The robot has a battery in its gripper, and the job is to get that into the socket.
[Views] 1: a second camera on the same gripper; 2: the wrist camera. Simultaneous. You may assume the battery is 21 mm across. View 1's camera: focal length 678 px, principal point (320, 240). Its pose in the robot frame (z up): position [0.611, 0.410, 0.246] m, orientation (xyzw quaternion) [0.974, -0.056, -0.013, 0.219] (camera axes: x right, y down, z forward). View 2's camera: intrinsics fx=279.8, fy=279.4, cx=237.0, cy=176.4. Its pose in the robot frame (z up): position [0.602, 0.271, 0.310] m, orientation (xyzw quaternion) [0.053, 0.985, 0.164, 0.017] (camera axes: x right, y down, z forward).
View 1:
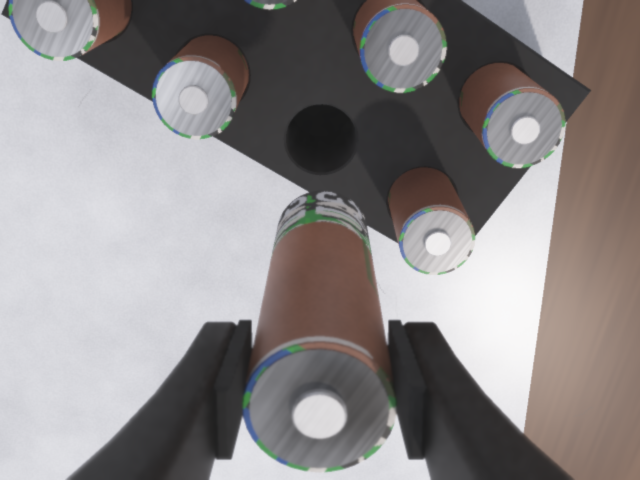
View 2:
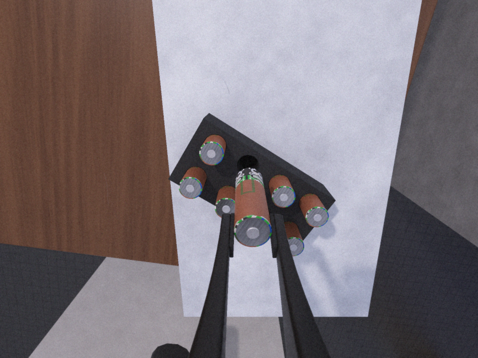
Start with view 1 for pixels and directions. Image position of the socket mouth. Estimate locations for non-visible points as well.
(321, 139)
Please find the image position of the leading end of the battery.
(322, 233)
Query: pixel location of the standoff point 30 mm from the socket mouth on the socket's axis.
(321, 173)
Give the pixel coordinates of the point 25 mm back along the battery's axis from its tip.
(321, 276)
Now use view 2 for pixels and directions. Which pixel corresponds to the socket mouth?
(247, 165)
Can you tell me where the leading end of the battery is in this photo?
(249, 180)
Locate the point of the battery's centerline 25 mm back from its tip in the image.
(250, 194)
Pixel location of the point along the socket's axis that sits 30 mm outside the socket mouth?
(248, 175)
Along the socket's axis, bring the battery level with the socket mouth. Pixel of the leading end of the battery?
(247, 160)
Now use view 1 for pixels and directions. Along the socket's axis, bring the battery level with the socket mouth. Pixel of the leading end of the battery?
(321, 156)
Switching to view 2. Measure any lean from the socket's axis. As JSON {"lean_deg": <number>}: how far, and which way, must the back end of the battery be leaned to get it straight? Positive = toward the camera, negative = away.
{"lean_deg": 4.8}
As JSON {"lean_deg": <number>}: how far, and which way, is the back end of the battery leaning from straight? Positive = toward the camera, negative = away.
{"lean_deg": -4.8}
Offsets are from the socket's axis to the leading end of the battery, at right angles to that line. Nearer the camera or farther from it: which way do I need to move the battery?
Farther from it.
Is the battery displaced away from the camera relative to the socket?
No
